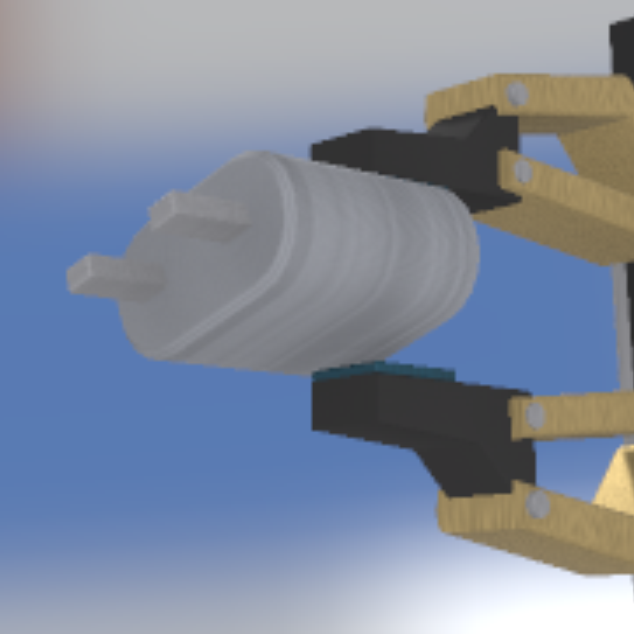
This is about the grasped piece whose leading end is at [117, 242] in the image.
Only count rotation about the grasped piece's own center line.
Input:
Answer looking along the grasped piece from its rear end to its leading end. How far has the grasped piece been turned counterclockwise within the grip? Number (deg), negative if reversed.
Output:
-18.2
